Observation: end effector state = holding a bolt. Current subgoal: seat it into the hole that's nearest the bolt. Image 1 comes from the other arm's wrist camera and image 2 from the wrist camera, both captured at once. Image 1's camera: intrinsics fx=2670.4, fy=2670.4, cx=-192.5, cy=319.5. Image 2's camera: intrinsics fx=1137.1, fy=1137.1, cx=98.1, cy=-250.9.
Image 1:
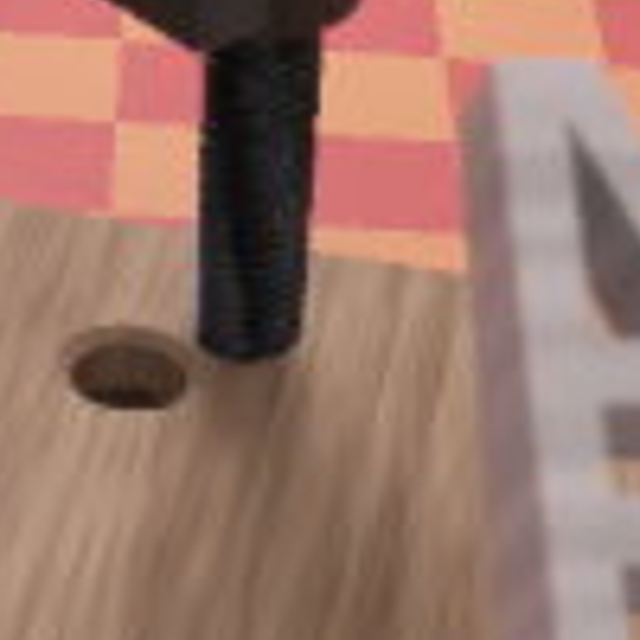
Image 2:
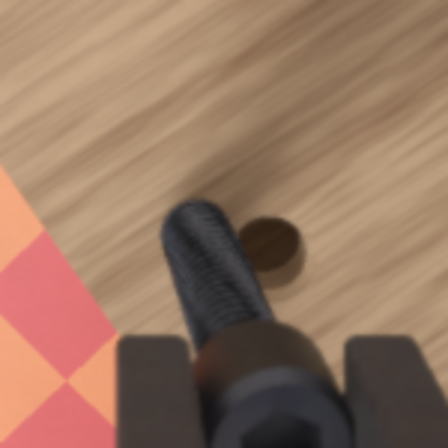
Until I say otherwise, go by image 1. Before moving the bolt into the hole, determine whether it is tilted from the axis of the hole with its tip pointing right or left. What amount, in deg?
3 deg right

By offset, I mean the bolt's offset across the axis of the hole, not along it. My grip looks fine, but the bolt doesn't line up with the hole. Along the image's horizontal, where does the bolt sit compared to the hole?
To the right of it.

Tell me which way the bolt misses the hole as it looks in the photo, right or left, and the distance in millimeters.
Right, 12.0 millimeters

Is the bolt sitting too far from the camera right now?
Yes

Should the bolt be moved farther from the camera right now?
No

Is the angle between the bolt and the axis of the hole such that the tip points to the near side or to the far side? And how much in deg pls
5 deg to the far side
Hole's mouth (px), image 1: (128, 366)
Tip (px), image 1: (246, 330)
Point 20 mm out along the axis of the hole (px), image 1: (141, 208)
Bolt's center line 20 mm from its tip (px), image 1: (255, 180)
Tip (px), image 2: (195, 232)
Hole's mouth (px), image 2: (270, 257)
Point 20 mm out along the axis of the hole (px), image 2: (291, 326)
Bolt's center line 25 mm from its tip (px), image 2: (227, 314)
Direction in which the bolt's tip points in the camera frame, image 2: [-0.09, -0.03, 1.00]
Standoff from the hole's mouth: 1.9 mm
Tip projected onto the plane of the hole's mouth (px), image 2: (194, 227)
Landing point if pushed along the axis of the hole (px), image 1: (245, 345)
